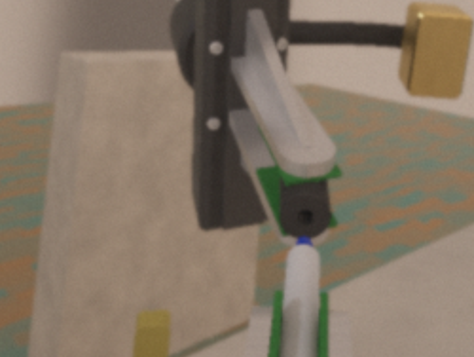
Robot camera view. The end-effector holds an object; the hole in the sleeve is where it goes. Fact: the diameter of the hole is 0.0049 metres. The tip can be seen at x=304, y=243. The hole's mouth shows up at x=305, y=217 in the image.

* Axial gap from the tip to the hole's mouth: 12 mm
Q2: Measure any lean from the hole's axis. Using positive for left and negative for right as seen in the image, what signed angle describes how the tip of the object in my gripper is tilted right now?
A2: -4°
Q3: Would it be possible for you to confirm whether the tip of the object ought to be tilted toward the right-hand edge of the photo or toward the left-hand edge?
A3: It ought to be tilted toward the left-hand edge.
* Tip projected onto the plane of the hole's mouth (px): x=302, y=213
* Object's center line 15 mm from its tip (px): x=301, y=293
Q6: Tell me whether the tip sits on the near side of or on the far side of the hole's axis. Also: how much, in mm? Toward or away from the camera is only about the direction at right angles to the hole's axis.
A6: 1 mm to the near side
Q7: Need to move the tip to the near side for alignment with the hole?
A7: No
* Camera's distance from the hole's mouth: 16.5 cm
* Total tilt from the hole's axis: 5°
